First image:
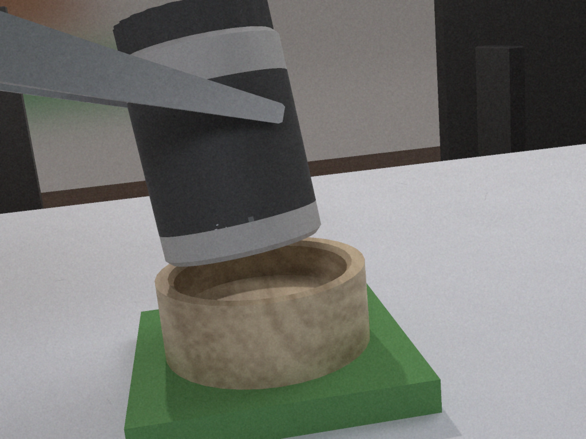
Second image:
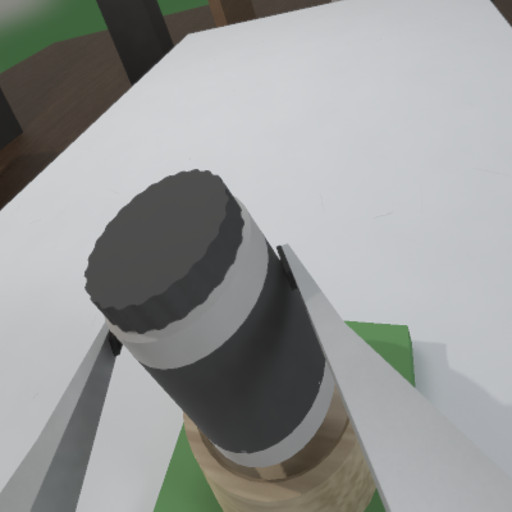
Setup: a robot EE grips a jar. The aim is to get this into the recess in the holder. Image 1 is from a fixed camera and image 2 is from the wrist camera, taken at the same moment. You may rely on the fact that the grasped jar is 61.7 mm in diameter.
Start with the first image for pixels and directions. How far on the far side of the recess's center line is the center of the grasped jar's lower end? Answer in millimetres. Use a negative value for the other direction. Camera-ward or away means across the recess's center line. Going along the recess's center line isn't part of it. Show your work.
The first image: leading end at (244, 246), recess at (260, 266)
The second image: leading end at (267, 375), recess at (271, 378)
Let g be the gap along the axis, d the offset away from the first image's camera, and s the offset to the right in the first image
s ≈ -5.1 mm
In the first image it looks 8.6 mm out along the axis: 0.95 g + 0.31 d = 8.6
In the second image it looks -1.1 mm across the axis (right is positive): -0.78 d + 0.62 s = -1.1
Solving: g = 9.9 mm, d = -2.6 mm
So: -2.6
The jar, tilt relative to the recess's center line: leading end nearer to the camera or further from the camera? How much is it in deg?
Nearer, 9 degrees
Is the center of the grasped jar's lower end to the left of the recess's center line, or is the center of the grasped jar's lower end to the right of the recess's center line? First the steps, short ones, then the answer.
Leading end at (244, 246), recess at (260, 266)
Gap along the axis ≈ 9.9 mm
Pushed straight in, it lands at (247, 270)
Its miss has a component of 12.9 px to the left
Scale that way ≈ 2.54 px/mm
Offset = 12.9 / 2.54 = 5.1 mm
So: Left
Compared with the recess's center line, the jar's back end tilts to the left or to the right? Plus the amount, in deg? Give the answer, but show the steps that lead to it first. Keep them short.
Leading end at (244, 246)
50 mm back along its center line: (215, 119)
If it were straight, that would be at (230, 117)
The difference has a component of 15.5 px to the left
At about 2.67 px/mm, that's 15.5 / 2.67 = 5.8 mm
Its back end leans asin(5.8 / 50) = 7° that way, so its leading end points to the right
So: Left, 7 degrees
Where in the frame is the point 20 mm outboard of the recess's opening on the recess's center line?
(254, 218)
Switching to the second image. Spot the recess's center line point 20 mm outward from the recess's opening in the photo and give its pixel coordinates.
(258, 346)
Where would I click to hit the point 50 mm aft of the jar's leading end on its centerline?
(209, 300)
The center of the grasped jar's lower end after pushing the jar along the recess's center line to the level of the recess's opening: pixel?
(273, 391)
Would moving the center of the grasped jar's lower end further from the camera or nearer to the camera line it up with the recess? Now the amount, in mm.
Further, 5.6 mm
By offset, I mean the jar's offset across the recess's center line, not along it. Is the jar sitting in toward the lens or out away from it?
in
